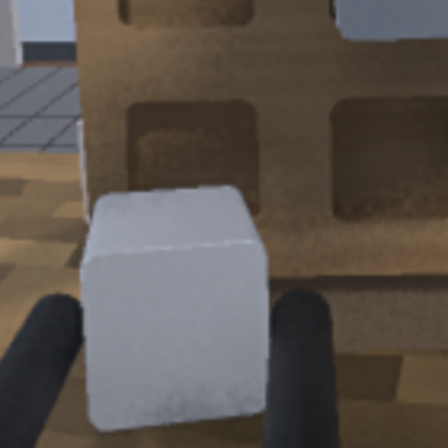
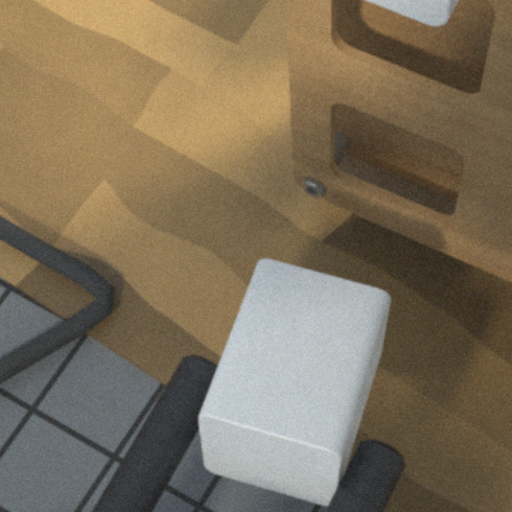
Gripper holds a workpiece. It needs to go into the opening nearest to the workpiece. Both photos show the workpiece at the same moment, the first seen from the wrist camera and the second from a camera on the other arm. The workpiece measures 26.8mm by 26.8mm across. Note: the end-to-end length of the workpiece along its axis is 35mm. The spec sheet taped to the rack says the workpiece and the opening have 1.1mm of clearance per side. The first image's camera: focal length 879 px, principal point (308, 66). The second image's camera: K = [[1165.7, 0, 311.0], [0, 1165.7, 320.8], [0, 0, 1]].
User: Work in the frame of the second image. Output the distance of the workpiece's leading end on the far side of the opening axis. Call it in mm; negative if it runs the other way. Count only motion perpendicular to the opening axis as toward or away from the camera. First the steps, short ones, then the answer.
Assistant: The second image: leading end at (321, 308), opening at (393, 165)
The first image: leading end at (172, 260), opening at (193, 164)
Let g be the gap along the axis, d the offset away from the second image's camera, and s the offset to the right in the second image
s ≈ 1.2 mm
In the second image it looks 31.8 mm out along the axis: 0.87 g + 0.49 d = 31.8
In the first image it looks 17.8 mm out along the axis: 0.34 g + 0.93 d - 0.16 s = 17.8
Solving: g = 32.3 mm, d = 7.5 mm
Answer: 7.5
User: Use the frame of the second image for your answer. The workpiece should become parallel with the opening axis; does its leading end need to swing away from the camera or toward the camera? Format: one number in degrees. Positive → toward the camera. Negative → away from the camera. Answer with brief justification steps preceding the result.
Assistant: If it were straight, the workpiece would be seen about 68° from end-on
It's seen about 60° from end-on
Its rear end leans 68 - 60 = 8° toward the camera, so its leading end points away from the camera
Answer: 8
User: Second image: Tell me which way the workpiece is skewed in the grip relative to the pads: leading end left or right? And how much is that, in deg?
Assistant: 10° left
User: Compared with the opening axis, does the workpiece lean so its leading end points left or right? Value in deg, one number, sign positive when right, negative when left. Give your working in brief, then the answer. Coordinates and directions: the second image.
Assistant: Leading end at (321, 308)
30 mm back along its center line: (277, 439)
If it were straight, that would be at (252, 436)
The difference has a component of 23.1 px right
At about 5.26 px/mm, that's 23.1 / 5.26 = 4.4 mm
Its rear end leans asin(4.4 / 30) = 8° that way, so its leading end points left
Answer: -8
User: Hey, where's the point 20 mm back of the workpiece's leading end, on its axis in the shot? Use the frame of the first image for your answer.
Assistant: (175, 299)
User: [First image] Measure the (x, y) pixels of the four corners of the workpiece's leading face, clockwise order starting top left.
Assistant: (93, 194), (241, 184), (246, 323), (101, 337)
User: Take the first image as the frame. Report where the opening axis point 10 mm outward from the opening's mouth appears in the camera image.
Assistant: (187, 180)
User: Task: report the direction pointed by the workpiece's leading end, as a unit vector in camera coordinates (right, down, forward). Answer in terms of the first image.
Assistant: [-0.18, -0.10, 0.98]
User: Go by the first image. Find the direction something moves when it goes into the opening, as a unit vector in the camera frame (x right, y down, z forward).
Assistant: [-0.01, -0.22, 0.98]
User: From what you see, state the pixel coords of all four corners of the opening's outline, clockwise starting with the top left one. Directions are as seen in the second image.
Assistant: (330, 98), (466, 154), (451, 227), (330, 175)
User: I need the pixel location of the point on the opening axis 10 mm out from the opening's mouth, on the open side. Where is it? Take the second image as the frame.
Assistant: (372, 203)
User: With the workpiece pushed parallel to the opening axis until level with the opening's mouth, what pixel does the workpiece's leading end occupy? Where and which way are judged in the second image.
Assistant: (390, 183)
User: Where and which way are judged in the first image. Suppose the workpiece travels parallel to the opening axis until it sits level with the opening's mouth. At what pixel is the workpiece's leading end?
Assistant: (192, 197)
